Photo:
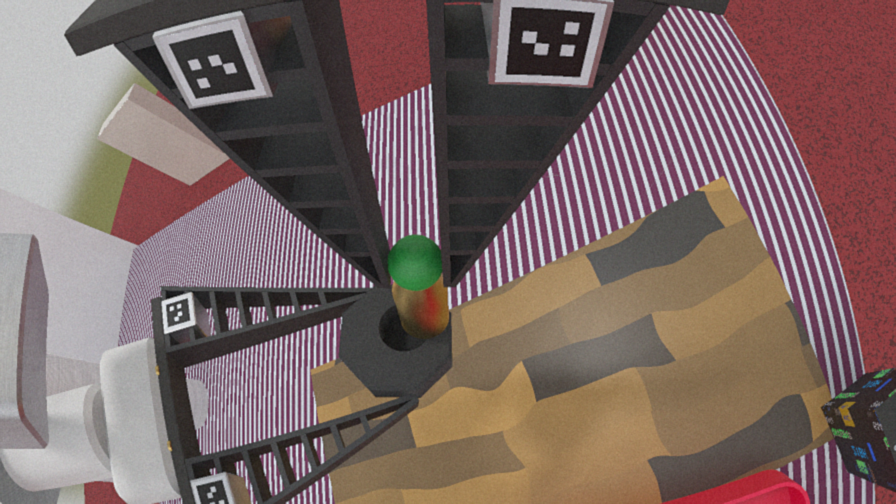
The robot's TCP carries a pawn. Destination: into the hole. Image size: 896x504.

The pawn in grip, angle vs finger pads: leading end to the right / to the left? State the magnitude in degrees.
0 degrees

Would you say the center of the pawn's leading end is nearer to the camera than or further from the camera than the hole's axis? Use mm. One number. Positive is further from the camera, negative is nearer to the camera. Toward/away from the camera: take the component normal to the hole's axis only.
+1

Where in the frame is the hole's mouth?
(404, 326)

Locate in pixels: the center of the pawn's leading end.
(424, 316)

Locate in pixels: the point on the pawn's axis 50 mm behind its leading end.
(414, 255)

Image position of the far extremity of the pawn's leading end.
(419, 296)

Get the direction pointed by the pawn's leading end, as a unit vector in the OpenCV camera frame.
[0.02, 0.51, 0.86]

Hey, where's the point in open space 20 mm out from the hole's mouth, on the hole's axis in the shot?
(398, 307)

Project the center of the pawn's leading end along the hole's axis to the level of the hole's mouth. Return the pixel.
(425, 319)

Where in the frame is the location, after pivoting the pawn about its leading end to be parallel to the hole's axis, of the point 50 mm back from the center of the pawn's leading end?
(414, 255)
